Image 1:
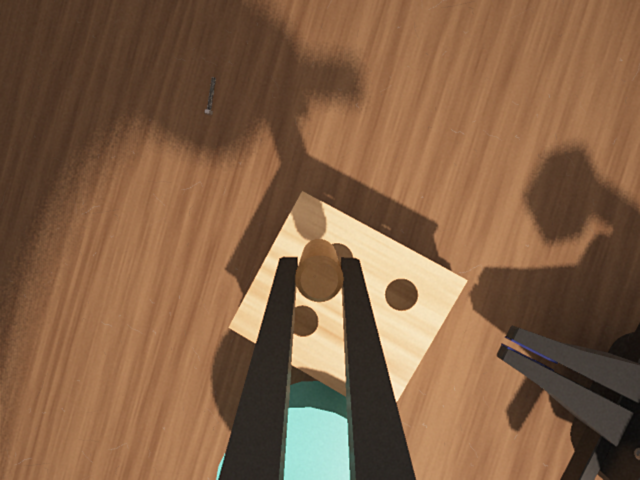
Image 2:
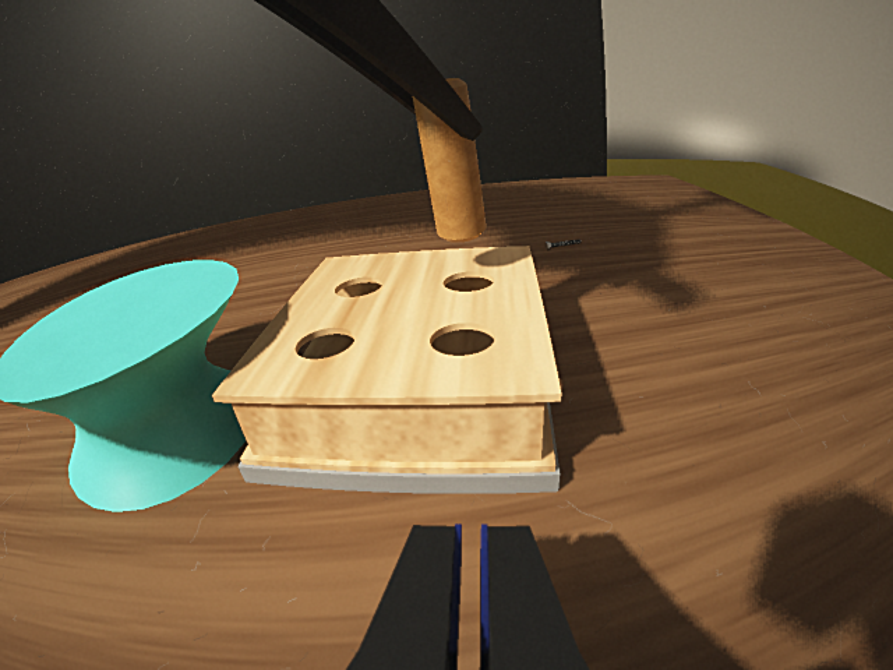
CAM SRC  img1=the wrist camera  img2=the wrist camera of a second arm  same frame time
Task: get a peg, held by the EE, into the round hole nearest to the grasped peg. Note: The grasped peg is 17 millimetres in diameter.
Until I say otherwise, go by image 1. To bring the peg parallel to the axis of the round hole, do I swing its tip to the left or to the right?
Right

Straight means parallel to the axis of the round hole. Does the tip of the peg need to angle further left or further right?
Further right

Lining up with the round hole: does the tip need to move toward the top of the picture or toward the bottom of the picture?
Down

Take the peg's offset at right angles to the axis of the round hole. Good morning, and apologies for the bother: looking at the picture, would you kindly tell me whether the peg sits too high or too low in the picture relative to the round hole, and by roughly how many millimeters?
Too high, by 3 mm

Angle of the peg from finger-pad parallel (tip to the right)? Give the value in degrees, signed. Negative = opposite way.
0

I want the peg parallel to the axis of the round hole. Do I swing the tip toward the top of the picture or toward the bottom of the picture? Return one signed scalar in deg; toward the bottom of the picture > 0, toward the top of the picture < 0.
6

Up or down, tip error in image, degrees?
Up 6°
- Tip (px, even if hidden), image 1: (319, 255)
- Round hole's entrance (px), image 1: (337, 259)
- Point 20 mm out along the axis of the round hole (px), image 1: (335, 262)
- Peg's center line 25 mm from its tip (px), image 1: (319, 264)
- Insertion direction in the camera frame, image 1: [0.10, -0.01, 0.99]
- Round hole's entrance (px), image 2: (468, 281)
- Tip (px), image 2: (462, 234)
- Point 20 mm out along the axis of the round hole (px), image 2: (464, 224)
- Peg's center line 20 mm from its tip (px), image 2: (454, 179)
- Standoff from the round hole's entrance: 14 mm
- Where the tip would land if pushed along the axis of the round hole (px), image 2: (465, 271)
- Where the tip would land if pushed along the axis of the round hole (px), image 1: (321, 253)

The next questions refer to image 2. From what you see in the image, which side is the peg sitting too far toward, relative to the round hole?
The left

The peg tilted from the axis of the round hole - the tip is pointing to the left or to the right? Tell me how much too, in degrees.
4 deg right

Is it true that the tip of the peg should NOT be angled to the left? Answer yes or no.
no
